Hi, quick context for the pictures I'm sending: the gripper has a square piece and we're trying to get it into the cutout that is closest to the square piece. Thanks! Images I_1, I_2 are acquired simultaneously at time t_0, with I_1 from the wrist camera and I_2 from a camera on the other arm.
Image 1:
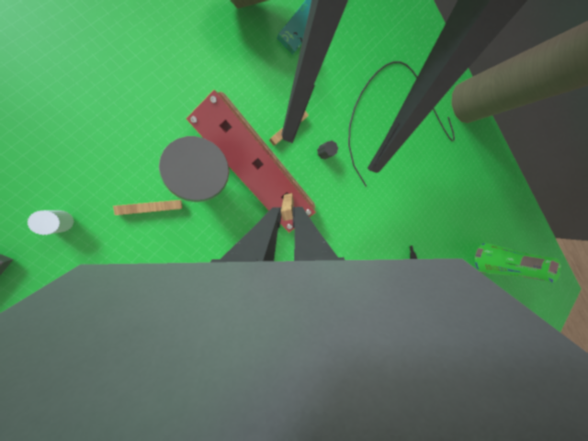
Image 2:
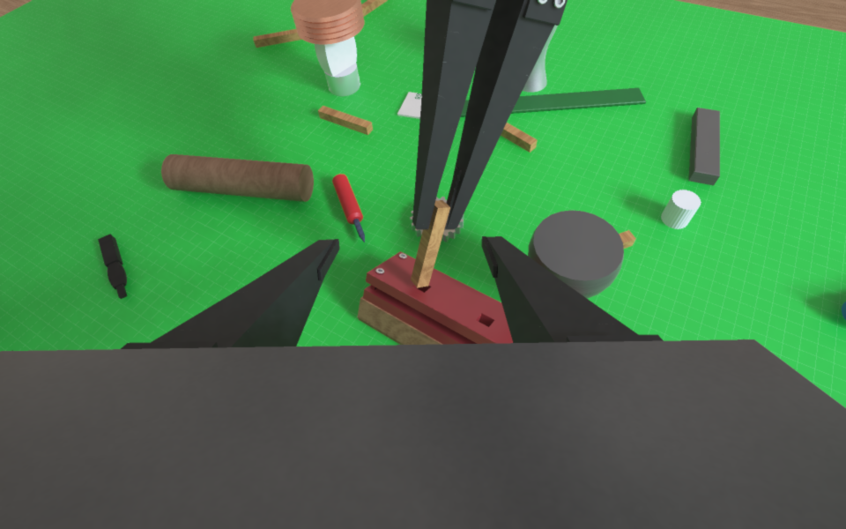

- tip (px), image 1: [289, 197]
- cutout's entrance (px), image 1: [286, 197]
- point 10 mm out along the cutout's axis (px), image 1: [286, 200]
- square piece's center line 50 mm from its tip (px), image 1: [287, 214]
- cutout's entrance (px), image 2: [422, 286]
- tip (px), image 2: [419, 282]
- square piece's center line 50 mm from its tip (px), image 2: [439, 207]
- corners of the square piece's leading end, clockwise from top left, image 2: [410, 279], [421, 277], [428, 285], [416, 287]
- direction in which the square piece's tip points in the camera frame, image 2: [-0.21, 0.82, 0.54]
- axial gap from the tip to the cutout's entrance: 3 mm
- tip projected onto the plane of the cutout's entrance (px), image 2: [418, 287]
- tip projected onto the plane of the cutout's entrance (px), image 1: [289, 197]

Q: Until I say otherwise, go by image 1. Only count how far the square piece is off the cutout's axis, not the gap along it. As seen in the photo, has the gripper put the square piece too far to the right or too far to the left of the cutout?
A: It has put it too far to the right.

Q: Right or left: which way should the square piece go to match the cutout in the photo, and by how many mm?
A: Left, 2 mm

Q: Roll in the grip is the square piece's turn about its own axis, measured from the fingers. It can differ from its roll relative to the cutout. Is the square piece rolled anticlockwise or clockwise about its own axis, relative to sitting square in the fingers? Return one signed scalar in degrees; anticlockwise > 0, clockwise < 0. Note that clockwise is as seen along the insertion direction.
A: 10

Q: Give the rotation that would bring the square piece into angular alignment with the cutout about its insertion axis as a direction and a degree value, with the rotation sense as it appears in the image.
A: anticlockwise 28 deg

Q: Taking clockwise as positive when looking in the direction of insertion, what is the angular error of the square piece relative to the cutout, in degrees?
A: 28°

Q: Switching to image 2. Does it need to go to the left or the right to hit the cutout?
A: right

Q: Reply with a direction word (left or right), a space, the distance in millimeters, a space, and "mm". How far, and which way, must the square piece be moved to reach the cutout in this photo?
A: right 2 mm
